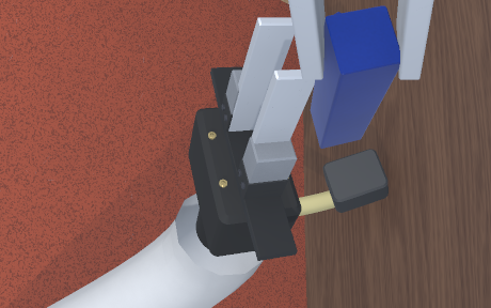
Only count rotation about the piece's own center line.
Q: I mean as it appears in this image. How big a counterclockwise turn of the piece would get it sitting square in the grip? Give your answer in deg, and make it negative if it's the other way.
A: -16
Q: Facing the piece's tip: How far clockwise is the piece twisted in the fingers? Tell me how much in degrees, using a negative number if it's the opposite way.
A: 16
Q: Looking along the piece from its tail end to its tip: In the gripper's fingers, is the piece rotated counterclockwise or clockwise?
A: Counterclockwise
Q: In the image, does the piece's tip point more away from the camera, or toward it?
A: Away
